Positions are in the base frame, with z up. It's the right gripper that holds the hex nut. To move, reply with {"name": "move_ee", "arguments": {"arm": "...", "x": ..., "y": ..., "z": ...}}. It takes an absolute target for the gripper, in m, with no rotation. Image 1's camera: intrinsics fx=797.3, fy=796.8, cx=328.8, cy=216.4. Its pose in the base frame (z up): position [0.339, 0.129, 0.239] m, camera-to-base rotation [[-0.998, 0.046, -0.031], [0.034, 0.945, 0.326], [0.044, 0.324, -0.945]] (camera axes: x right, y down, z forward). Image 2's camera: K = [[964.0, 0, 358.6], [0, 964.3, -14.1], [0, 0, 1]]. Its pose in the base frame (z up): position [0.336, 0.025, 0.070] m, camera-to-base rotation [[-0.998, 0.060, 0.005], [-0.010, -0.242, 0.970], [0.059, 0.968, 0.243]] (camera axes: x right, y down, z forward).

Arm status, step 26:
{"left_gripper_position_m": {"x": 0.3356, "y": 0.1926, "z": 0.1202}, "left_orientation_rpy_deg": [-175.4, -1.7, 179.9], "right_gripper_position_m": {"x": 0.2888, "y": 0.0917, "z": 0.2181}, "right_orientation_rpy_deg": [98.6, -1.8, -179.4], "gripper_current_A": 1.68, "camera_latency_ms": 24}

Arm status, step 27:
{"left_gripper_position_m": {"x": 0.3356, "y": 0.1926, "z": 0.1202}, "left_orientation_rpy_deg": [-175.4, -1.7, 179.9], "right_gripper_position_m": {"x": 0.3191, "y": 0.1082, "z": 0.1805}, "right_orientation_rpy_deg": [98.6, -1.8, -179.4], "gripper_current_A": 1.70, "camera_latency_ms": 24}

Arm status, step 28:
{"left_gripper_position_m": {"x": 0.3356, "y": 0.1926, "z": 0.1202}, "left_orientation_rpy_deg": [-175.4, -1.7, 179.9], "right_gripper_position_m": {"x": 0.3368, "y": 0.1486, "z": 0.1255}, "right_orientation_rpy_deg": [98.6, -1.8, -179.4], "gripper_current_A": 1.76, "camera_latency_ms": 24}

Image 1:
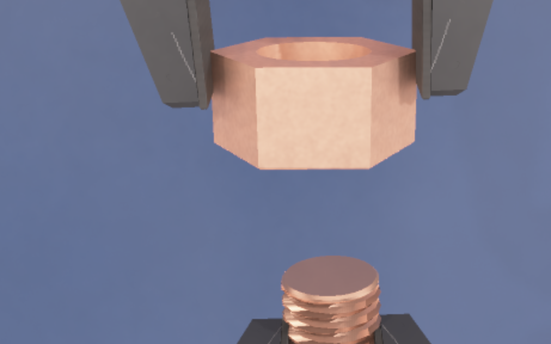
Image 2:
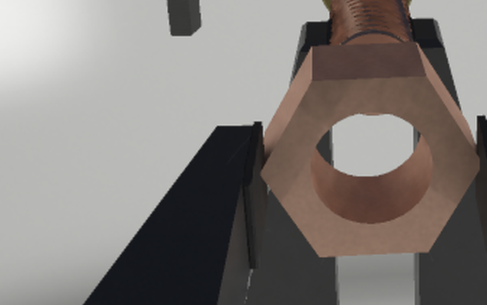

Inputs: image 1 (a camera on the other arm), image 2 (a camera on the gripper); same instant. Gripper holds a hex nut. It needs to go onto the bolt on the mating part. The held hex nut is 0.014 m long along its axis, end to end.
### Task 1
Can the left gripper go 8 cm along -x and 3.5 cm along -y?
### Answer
{"name": "move_ee", "arguments": {"arm": "left", "x": 0.2556, "y": 0.1576, "z": 0.1202}}
